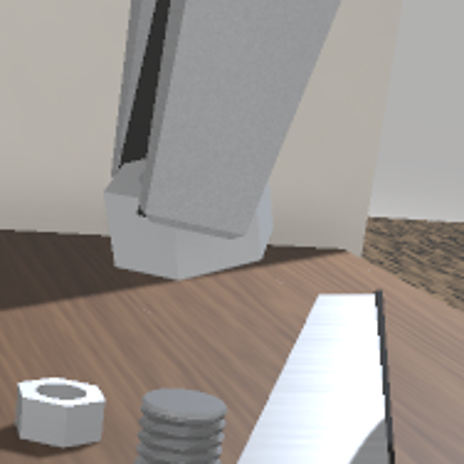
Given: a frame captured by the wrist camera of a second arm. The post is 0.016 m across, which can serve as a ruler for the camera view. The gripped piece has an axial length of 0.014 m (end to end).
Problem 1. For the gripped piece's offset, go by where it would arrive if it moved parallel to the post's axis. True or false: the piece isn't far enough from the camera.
False
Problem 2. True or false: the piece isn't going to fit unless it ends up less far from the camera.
True
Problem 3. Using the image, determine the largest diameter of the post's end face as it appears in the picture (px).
81 px
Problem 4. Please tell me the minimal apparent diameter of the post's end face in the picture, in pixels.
24 px
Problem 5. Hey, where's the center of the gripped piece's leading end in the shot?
(195, 247)
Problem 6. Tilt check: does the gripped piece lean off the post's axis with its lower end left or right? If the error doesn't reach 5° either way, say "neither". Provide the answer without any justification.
Right
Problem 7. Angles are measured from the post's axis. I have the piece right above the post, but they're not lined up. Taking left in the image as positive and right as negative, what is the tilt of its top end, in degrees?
13°
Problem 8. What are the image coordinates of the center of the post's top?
(184, 400)
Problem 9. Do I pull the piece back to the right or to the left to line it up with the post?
right
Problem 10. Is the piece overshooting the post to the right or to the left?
left
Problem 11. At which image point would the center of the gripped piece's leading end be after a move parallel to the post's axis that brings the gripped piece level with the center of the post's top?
(178, 392)
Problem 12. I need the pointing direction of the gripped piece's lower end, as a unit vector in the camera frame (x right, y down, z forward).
[0.14, 0.86, 0.50]
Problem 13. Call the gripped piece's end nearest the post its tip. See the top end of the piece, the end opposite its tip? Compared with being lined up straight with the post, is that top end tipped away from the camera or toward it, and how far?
Toward the camera, 11 degrees.
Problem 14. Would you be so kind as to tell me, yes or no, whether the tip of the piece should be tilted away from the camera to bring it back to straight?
No
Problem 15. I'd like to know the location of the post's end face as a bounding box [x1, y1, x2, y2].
[144, 388, 225, 413]
